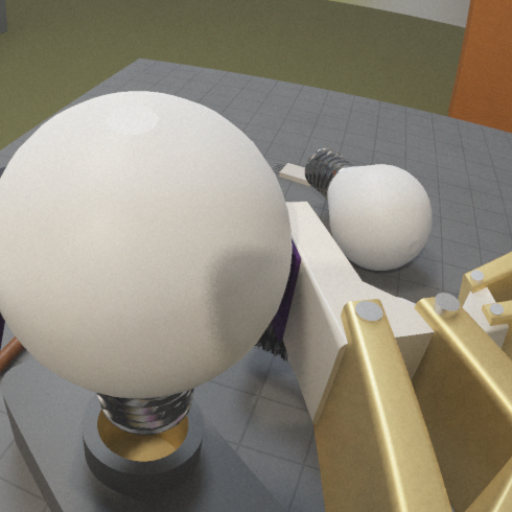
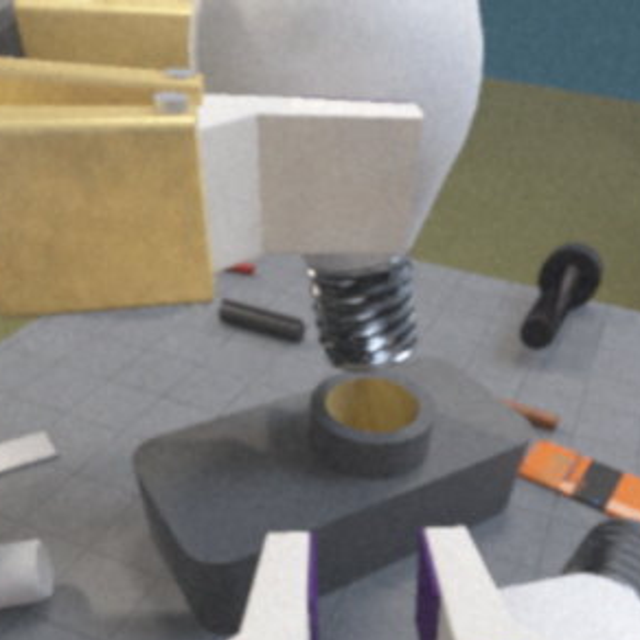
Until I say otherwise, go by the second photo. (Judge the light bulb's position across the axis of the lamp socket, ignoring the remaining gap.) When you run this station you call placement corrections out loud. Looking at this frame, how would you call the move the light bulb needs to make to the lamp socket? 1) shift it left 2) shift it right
2

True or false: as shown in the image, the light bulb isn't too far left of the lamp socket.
False

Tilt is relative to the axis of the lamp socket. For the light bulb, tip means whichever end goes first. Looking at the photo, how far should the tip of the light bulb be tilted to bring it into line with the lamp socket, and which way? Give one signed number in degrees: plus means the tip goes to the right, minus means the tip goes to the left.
-11°

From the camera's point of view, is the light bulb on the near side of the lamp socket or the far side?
The near side.
